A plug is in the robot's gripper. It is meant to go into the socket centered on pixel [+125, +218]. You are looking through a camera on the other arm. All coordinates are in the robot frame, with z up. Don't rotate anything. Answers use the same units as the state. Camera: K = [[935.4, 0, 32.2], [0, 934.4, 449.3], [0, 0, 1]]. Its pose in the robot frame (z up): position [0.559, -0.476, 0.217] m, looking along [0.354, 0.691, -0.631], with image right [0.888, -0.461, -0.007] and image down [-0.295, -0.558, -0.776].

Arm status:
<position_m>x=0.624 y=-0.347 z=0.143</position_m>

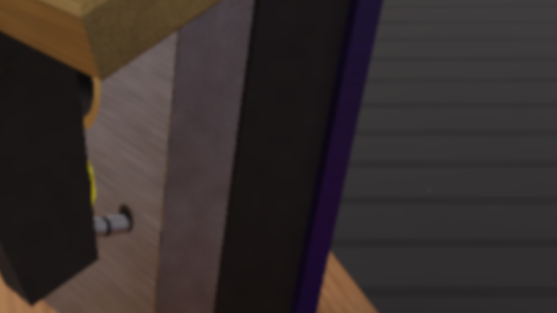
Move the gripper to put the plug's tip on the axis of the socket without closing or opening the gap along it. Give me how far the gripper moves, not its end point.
x=0.000 y=0.044 z=-0.024
